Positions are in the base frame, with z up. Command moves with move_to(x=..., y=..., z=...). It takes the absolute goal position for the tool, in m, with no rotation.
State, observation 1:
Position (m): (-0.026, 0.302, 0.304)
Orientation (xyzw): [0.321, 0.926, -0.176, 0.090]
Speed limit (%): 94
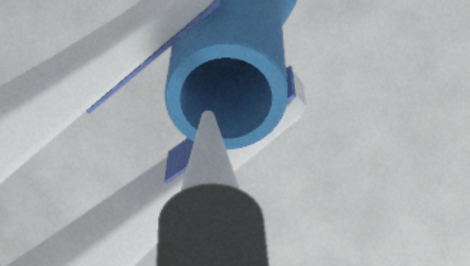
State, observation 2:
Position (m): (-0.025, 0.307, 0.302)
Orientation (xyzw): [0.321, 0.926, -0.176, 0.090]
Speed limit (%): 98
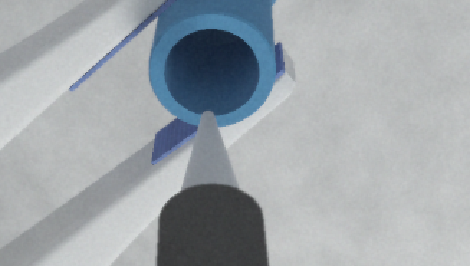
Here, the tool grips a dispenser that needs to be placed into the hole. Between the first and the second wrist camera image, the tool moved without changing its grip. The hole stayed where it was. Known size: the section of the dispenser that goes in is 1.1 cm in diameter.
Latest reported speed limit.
98%
